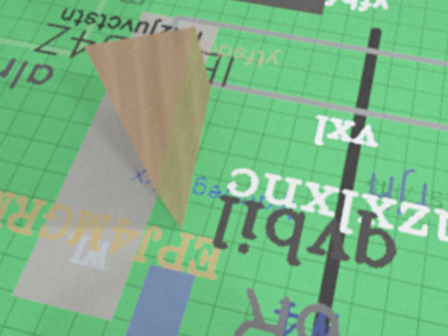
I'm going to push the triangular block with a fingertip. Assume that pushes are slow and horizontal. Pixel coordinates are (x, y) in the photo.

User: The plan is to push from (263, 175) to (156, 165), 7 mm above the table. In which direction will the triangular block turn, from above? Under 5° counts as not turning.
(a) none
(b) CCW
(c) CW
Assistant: c
